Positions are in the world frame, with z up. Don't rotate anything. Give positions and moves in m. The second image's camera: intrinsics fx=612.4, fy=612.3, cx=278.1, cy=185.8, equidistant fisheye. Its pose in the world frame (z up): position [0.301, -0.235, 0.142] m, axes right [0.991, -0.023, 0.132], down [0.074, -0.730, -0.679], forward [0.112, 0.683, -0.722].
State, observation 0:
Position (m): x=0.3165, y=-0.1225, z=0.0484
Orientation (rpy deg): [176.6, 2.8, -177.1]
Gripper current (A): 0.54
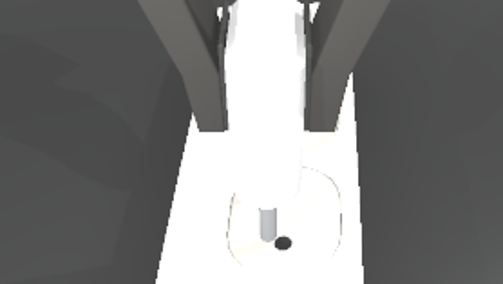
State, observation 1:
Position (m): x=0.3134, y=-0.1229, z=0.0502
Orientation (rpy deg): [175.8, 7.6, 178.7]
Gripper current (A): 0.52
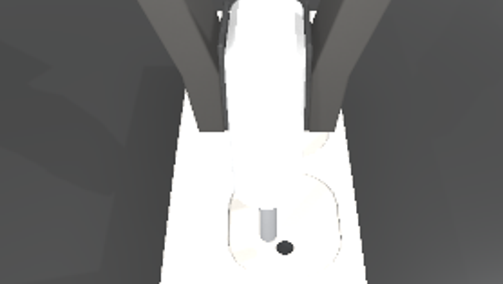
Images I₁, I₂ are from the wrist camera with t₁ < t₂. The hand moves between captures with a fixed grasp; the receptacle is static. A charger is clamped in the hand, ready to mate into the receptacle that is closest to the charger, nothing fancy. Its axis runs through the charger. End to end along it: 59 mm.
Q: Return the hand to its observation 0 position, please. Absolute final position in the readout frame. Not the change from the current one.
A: x=0.3165, y=-0.1225, z=0.0484

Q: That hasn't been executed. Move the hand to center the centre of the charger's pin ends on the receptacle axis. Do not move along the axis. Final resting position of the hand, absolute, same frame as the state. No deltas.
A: x=0.3176, y=-0.1231, z=0.0507
